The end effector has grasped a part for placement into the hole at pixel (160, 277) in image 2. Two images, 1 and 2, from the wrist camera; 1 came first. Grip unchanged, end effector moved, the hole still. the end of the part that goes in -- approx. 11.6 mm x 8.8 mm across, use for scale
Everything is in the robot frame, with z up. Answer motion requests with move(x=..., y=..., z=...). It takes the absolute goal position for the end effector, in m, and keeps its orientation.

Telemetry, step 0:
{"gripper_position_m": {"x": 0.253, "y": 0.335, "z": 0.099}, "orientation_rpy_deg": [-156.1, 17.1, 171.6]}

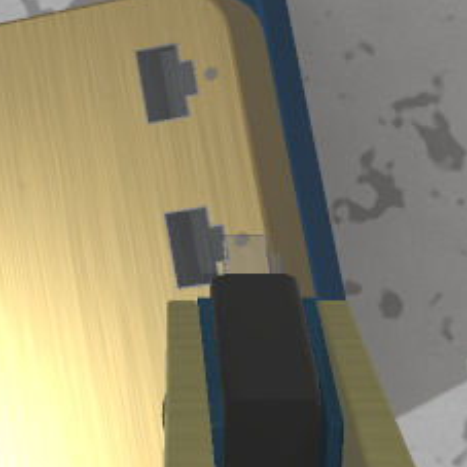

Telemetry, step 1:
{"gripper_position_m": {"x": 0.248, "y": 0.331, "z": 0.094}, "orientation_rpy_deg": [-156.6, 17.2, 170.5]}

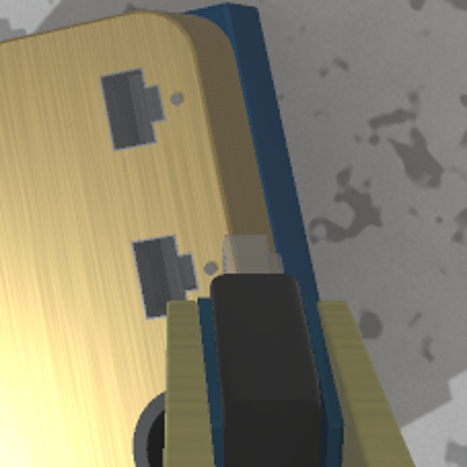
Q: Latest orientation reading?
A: [-156.6, 17.2, 170.5]
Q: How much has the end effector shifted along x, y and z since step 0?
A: {"x": -0.005, "y": -0.004, "z": -0.005}
